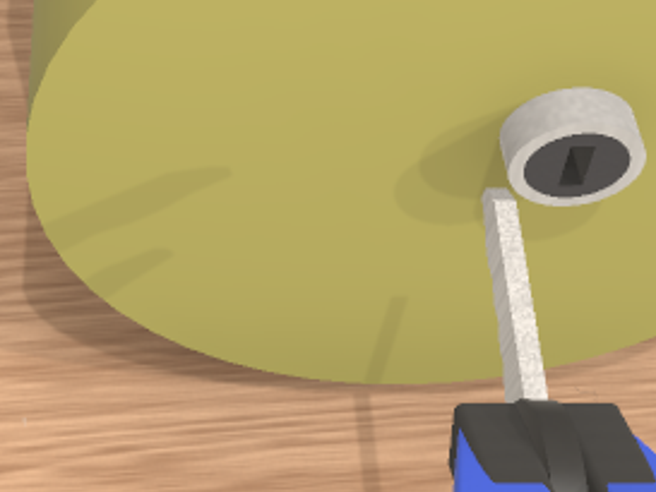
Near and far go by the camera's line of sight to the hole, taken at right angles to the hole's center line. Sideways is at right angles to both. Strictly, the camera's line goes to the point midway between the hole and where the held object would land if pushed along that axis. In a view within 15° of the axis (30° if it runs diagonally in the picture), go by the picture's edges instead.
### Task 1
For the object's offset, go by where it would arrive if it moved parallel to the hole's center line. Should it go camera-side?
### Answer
No.
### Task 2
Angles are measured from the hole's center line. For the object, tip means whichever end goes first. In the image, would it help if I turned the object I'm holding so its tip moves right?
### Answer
No
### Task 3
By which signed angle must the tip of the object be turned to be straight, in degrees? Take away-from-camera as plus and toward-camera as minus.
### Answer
+7.1°
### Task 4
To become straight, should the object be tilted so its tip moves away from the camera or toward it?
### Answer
It should be tilted so its tip moves away from the camera.
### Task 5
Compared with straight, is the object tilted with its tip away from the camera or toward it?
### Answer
It's tilted with its tip toward the camera.
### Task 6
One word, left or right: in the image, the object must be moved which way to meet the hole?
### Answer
right
